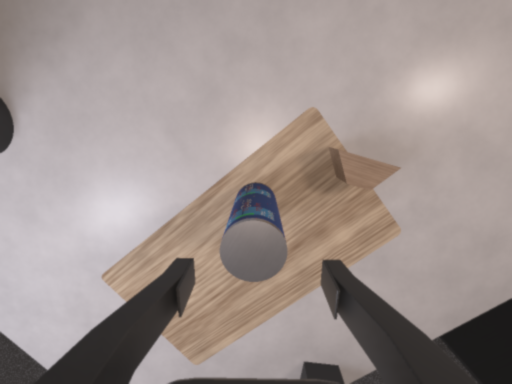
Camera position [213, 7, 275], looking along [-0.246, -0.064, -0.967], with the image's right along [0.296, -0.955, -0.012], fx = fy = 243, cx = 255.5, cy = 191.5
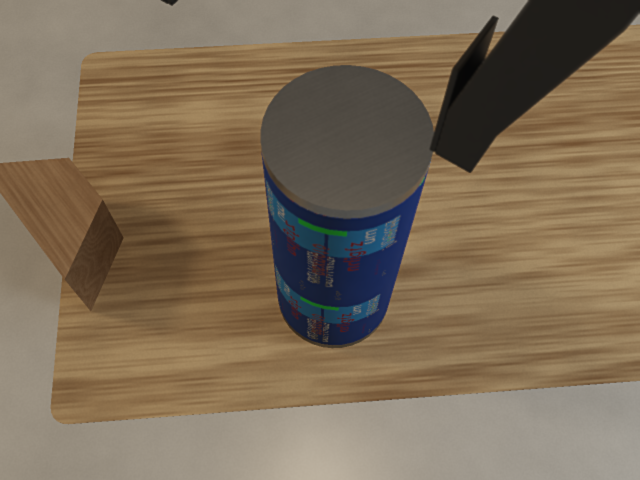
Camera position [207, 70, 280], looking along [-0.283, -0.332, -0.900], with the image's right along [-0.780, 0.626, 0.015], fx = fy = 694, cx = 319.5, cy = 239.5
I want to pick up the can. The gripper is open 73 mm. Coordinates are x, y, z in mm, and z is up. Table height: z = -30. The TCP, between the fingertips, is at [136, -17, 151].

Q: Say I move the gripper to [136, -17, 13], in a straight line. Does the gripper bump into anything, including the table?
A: Yes.
